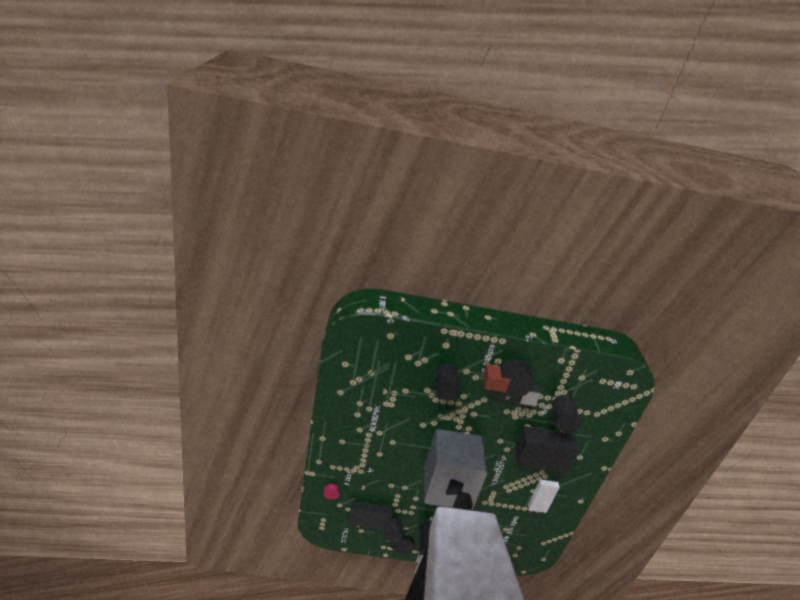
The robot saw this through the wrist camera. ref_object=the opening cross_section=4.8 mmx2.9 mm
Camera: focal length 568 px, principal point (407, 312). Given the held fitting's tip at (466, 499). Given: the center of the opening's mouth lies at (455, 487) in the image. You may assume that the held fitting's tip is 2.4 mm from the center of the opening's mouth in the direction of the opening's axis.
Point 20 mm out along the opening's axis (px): (460, 581)
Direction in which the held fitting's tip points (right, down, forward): [0.37, -0.44, 0.82]
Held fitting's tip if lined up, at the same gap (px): (455, 497)
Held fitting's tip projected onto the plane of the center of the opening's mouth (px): (465, 489)

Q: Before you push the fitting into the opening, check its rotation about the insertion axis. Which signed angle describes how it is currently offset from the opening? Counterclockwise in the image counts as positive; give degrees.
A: +27°

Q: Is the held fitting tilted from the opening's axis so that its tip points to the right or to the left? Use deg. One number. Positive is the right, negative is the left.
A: 20

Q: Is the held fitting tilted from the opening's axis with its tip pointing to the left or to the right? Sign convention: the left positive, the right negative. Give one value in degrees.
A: -20

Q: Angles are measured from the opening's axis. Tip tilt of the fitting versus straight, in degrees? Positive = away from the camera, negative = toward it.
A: +7°

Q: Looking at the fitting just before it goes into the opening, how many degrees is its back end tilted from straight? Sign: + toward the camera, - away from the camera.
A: +7°

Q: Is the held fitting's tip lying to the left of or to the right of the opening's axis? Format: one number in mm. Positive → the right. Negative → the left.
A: 2.2

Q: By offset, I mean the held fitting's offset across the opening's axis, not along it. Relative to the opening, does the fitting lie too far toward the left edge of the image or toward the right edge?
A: It lies too far toward the right edge.
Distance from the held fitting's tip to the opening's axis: 2.2 mm
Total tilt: 21 degrees
